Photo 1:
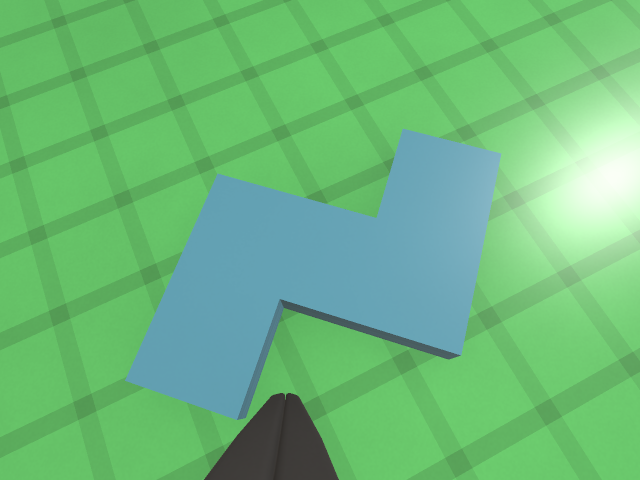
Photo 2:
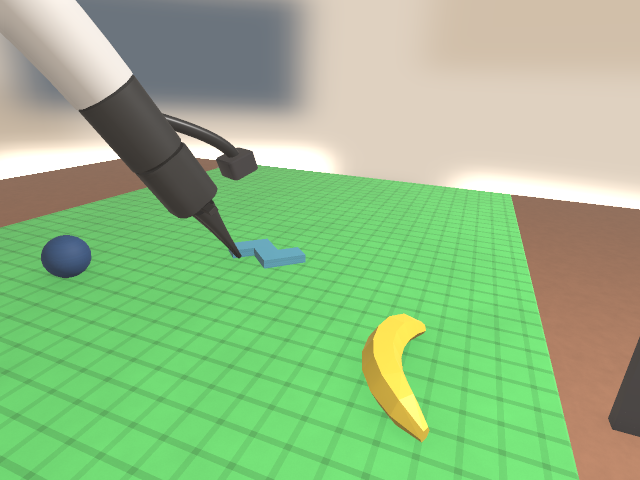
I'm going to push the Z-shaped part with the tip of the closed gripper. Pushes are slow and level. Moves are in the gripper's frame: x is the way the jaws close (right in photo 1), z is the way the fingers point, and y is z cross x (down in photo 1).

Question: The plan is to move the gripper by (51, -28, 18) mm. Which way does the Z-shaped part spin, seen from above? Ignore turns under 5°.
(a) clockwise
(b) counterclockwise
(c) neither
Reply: b

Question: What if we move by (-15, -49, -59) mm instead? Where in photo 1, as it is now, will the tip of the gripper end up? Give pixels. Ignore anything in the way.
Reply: (29, 292)
